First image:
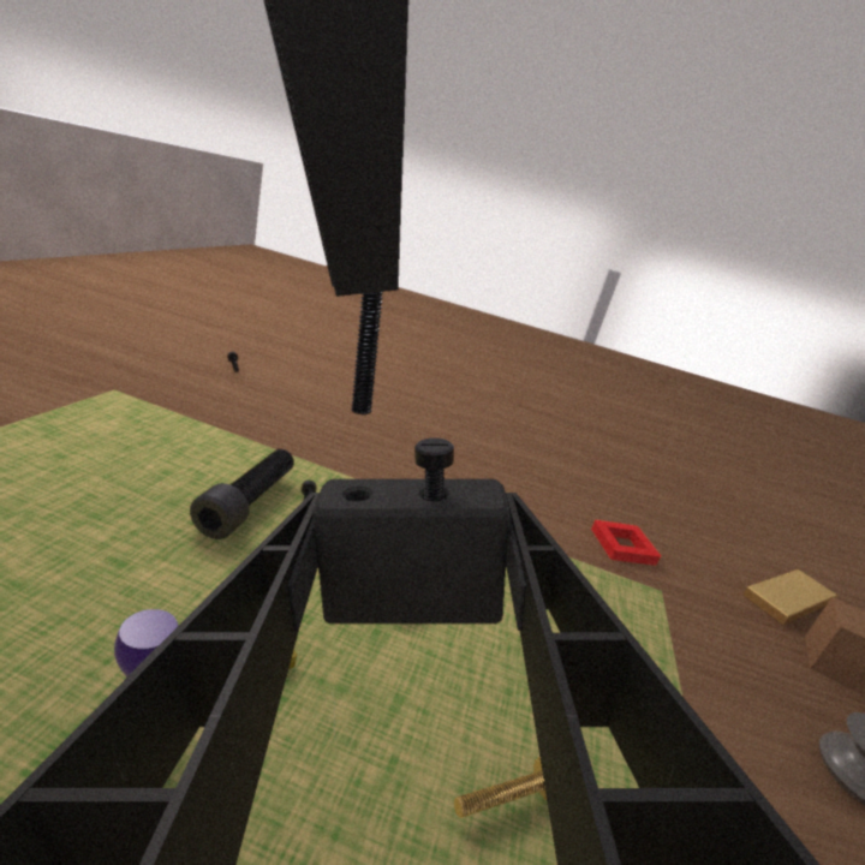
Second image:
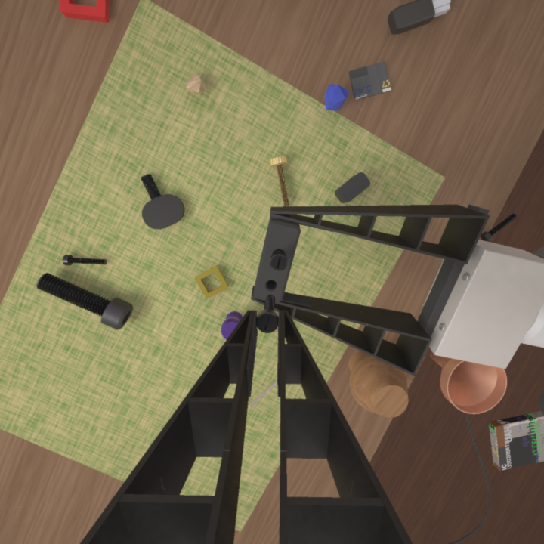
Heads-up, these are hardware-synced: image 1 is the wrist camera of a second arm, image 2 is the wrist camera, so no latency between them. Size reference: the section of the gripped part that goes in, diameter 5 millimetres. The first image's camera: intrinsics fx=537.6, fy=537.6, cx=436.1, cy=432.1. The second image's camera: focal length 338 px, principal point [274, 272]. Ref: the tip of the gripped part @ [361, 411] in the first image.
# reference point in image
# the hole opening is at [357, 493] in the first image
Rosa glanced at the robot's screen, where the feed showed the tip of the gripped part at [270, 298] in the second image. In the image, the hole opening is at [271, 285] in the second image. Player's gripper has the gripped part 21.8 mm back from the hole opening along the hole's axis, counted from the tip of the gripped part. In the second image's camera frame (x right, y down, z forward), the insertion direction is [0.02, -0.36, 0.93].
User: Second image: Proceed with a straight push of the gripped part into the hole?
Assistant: Not yet. Tilt the gripped part's back end 8° to the far side, pivoting on its tip. Move the gripped part 2.1 mm to the far side. Then guide it straight in.
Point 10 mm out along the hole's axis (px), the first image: [355, 457]
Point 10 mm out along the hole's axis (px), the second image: [270, 292]
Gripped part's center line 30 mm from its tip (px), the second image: [267, 319]
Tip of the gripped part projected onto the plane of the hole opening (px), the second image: [271, 282]
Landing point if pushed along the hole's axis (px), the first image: [366, 493]
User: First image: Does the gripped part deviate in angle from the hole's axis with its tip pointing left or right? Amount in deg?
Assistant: Left, 8°
